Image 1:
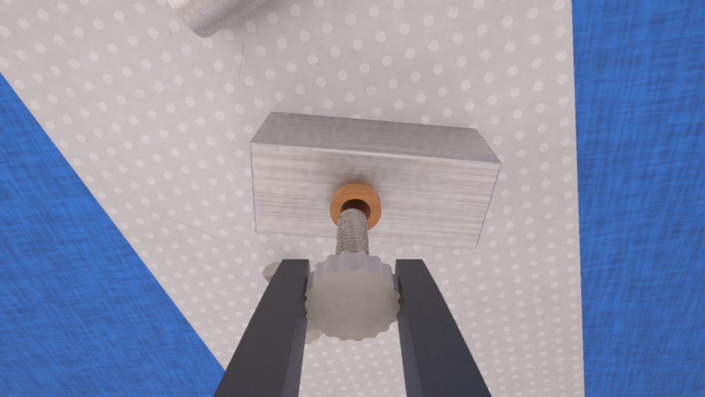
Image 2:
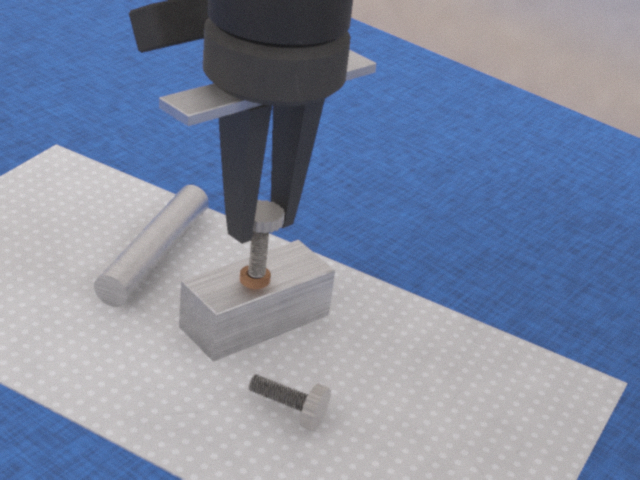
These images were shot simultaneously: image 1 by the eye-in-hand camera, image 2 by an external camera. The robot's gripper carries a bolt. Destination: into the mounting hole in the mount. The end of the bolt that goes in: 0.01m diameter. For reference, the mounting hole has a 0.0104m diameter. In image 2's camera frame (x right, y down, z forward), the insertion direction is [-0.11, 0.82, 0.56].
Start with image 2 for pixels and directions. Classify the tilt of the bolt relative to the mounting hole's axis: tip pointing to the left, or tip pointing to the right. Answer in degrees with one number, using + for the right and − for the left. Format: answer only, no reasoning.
0
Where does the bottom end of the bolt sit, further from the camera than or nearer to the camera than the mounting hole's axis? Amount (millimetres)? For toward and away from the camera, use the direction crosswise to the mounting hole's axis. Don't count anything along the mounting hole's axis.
2.3 mm nearer
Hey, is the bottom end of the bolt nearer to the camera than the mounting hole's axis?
Yes
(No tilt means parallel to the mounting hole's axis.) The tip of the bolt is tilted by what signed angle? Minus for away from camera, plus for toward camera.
+3°
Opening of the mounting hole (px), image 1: [355, 211]
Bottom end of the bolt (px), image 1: [352, 220]
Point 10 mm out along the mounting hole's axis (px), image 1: [354, 228]
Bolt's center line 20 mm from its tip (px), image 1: [352, 256]
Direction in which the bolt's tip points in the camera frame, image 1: [0.00, -0.47, 0.88]
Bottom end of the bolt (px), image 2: [256, 273]
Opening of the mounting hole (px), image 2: [255, 273]
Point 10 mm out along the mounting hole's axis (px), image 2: [256, 259]
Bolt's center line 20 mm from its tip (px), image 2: [259, 242]
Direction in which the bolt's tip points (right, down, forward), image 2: [-0.10, 0.85, 0.52]
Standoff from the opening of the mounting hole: 2.0 mm
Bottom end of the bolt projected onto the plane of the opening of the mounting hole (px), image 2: [256, 276]
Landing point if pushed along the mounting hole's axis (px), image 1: [352, 217]
